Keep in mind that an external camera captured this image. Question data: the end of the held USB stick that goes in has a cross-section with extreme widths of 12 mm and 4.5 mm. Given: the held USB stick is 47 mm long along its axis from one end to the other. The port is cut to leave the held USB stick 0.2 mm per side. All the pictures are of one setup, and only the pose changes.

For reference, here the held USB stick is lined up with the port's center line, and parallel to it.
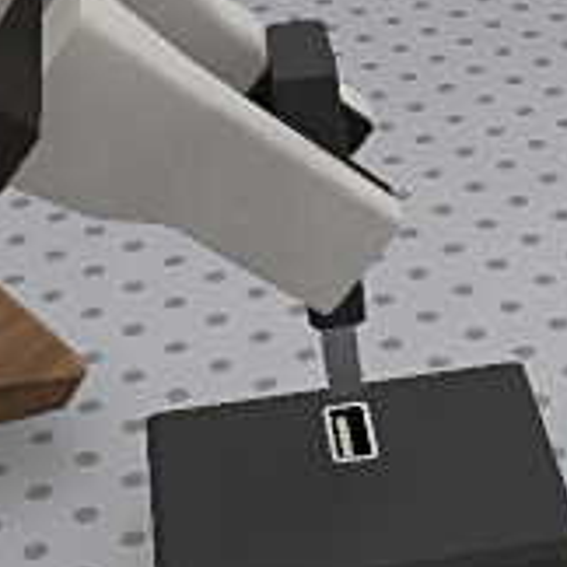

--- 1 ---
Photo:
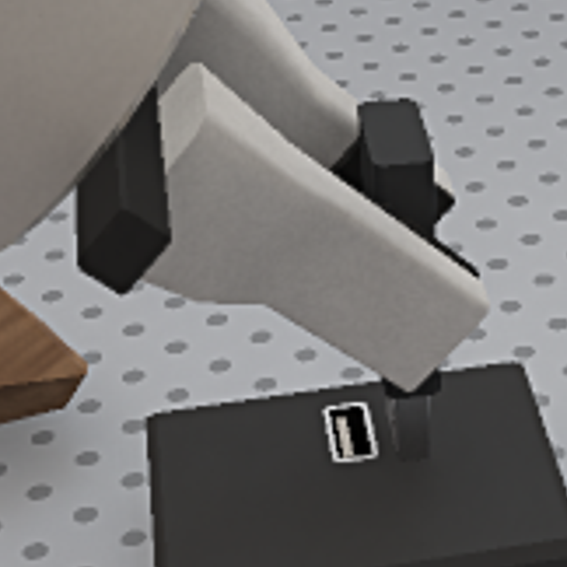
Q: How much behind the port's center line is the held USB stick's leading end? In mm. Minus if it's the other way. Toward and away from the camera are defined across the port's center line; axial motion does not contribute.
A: -3.6
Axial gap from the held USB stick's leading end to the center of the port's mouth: 1.0 mm

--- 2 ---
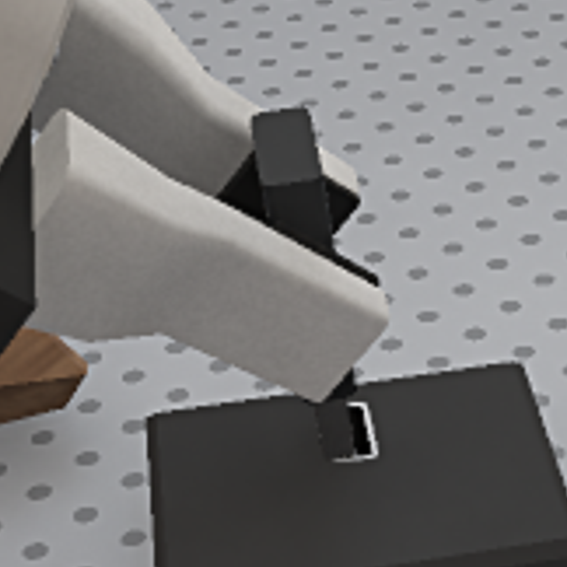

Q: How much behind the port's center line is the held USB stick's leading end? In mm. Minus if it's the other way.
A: -0.3
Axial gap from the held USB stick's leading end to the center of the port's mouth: 0.8 mm

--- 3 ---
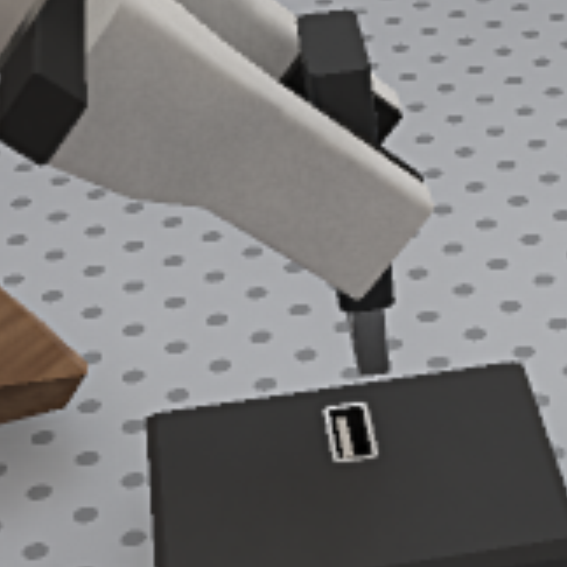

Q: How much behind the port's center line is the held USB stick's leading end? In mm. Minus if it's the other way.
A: 6.4
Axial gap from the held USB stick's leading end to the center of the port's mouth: 9.0 mm

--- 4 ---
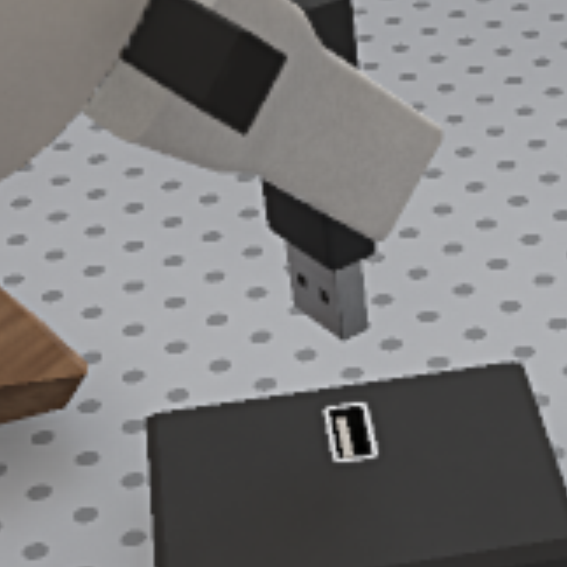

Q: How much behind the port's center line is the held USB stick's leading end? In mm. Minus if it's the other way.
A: 2.2
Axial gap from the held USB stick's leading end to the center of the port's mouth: 17.7 mm

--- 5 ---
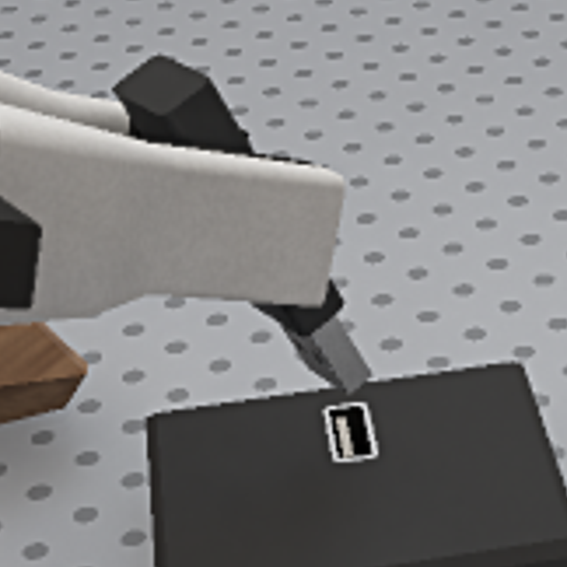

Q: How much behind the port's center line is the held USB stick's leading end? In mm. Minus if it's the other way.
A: -3.3
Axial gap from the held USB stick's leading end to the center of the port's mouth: 12.4 mm

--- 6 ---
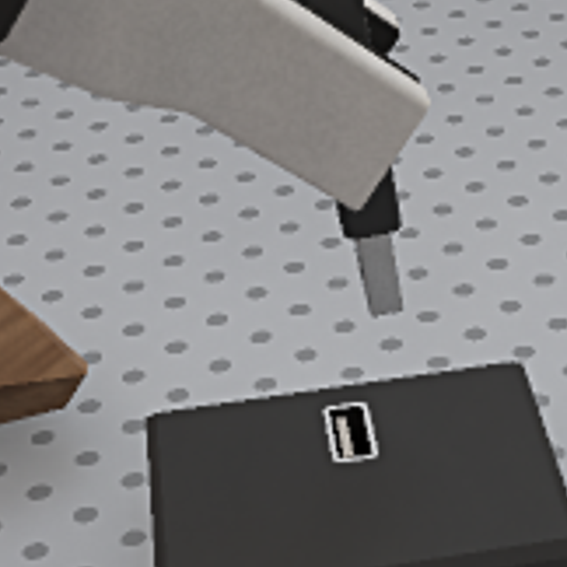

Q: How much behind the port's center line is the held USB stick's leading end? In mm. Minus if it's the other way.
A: 0.2
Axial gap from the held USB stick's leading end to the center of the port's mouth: 21.7 mm
